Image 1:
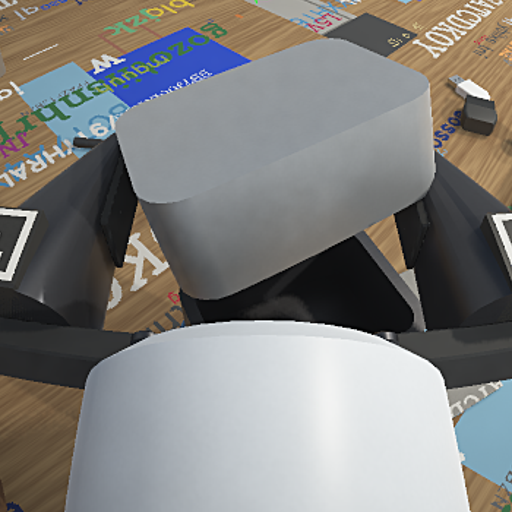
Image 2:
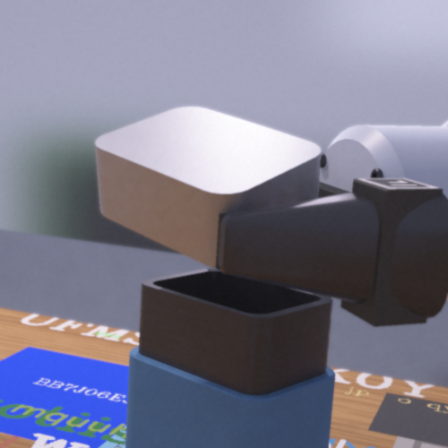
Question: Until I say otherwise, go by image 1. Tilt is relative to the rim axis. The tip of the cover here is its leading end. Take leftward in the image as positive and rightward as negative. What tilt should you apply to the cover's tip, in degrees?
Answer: 16°
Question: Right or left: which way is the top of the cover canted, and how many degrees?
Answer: Left, 16 degrees
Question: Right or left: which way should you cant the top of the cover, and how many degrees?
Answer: Right, 16 degrees
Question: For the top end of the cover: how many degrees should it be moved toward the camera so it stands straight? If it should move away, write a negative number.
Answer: +8°
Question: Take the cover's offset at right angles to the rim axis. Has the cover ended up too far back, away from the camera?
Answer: Yes
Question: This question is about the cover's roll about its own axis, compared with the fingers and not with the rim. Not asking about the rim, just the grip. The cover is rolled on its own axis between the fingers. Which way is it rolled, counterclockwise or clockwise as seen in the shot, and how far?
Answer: Counterclockwise, 23°
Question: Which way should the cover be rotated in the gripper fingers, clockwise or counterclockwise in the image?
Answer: Clockwise
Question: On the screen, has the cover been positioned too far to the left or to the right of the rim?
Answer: It has been positioned too far to the left.
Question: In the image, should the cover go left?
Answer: No
